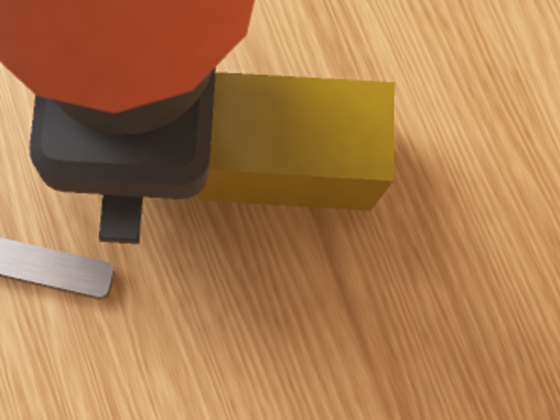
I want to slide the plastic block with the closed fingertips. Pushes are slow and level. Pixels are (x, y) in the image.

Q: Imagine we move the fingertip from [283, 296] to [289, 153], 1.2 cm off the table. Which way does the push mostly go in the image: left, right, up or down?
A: up

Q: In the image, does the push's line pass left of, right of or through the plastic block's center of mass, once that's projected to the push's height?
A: Through it

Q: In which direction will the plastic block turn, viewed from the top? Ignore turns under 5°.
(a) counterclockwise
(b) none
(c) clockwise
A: b
